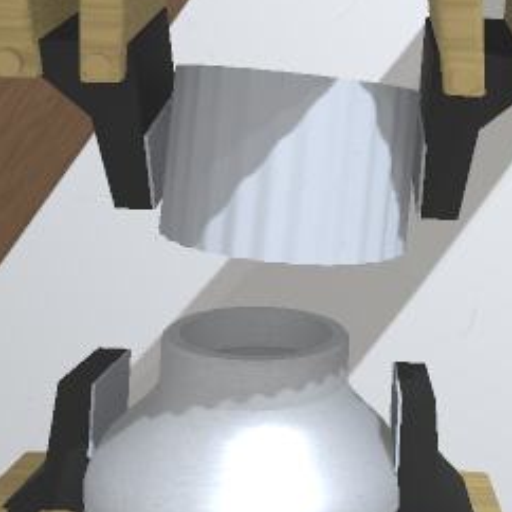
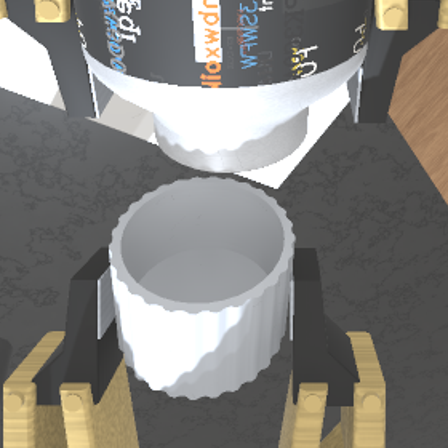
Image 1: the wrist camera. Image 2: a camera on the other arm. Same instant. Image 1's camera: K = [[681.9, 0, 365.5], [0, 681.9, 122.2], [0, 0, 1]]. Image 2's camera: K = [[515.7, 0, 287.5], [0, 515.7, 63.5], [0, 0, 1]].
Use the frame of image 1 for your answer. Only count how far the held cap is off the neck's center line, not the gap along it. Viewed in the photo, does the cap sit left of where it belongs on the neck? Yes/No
No
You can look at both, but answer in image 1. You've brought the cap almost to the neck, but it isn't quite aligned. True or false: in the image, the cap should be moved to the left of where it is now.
True
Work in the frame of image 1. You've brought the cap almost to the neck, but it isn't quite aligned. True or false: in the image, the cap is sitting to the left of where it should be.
False
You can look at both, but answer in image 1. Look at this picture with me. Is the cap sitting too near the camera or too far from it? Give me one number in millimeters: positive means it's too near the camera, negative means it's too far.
+17 mm
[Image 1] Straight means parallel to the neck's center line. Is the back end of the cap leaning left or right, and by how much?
Right, 2.8°
